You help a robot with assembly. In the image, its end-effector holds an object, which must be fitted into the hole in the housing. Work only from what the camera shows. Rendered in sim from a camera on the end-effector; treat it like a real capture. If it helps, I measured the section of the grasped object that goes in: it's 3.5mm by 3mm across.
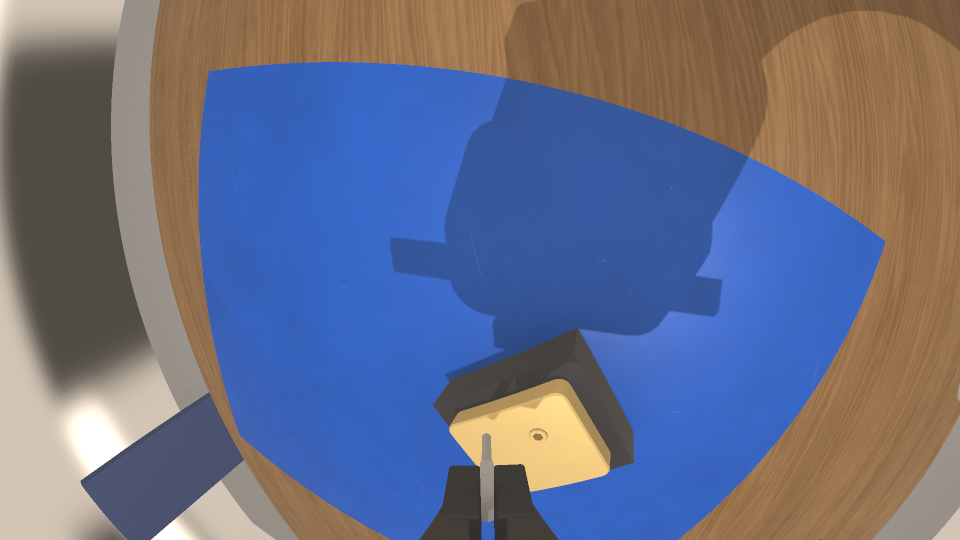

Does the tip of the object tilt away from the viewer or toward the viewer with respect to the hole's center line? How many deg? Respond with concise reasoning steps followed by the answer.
If it were straight, the object would be seen about 48° from end-on
It's seen about 27° from end-on
Its back end leans 48 - 27 = 21° toward the viewer, so its tip points away from the viewer
Final answer: Away, 21°
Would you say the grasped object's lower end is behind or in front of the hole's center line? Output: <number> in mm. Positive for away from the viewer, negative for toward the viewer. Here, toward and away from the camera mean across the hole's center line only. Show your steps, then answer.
Tip at [486, 436], hole at [537, 437]
Gap along the axis ≈ 8.1 mm
Pushed straight in, it lands at [493, 422]
Its miss has a component of 0.0 px toward the viewer
Scale that way ≈ 1.92 px/mm
Offset = 0.0 / 1.92 = 0.0 mm
Final answer: 0.0
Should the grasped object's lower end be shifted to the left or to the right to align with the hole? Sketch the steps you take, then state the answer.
Tip at [486, 436], hole at [537, 437]
Gap along the axis ≈ 8.1 mm
Pushed straight in, it lands at [493, 422]
Its miss has a component of 47.2 px to the left
Scale that way ≈ 2.77 px/mm
Offset = 47.2 / 2.77 = 17.0 mm
Final answer: Right
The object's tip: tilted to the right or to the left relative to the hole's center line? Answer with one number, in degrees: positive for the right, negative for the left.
-13
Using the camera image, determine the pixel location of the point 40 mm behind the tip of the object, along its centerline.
[487, 508]
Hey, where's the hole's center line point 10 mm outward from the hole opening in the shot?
[532, 456]
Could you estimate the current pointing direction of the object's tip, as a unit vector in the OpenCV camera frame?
[0.01, 0.01, 1.00]
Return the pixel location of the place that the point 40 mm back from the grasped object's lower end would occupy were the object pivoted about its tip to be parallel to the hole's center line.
[439, 530]
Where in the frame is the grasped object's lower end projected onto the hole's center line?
[533, 452]
